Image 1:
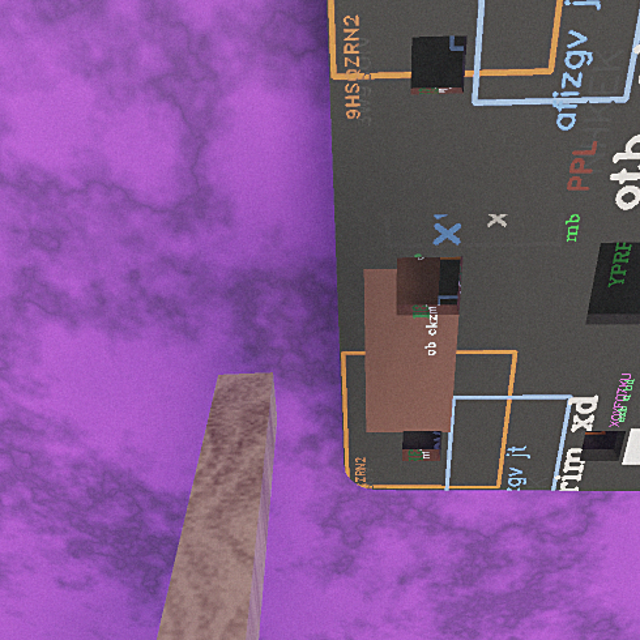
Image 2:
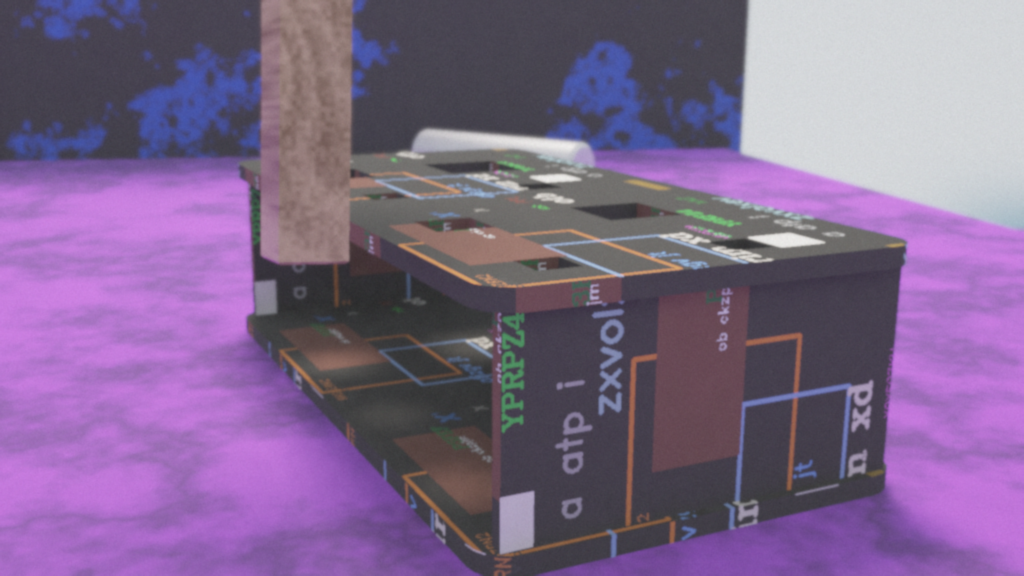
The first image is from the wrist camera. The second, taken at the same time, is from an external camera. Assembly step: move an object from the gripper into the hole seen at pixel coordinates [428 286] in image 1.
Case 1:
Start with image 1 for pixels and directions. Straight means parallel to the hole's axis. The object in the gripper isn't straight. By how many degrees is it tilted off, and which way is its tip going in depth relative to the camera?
5°, tip away from the camera
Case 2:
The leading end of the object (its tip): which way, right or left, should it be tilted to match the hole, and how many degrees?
Right, 3°
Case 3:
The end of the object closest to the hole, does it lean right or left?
It leans left.
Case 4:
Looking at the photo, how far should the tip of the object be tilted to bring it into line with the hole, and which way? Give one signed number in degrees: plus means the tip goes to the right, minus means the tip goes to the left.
3°
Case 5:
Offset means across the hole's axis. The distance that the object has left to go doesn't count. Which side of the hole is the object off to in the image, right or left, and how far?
Left, 34.3 mm
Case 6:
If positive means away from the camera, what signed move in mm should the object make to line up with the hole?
-28.8 mm
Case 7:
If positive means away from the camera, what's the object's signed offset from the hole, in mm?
+28.8 mm
